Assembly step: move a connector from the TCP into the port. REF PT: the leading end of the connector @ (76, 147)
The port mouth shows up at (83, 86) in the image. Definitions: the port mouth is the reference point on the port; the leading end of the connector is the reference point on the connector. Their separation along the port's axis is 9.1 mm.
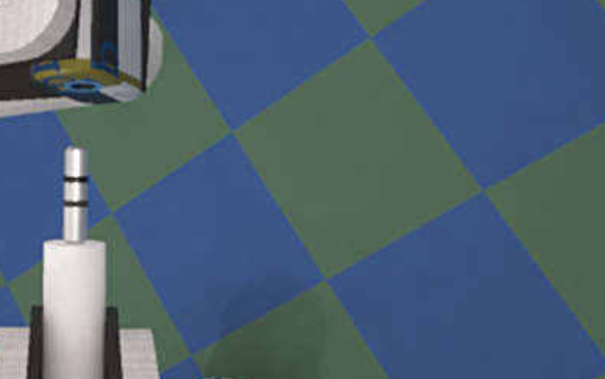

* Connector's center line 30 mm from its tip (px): (73, 357)
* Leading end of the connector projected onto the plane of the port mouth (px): (77, 88)
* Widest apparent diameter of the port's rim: 26 px
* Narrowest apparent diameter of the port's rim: 7 px
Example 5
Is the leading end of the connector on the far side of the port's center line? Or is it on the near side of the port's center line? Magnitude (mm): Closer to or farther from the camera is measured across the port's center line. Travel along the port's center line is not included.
Far side, 1.0 mm
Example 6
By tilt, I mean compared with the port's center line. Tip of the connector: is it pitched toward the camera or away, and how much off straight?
Toward, 11.6°
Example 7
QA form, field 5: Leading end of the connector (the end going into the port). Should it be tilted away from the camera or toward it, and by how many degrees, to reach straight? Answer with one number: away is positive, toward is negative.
11.6°
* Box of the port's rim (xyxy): [70, 82, 96, 89]
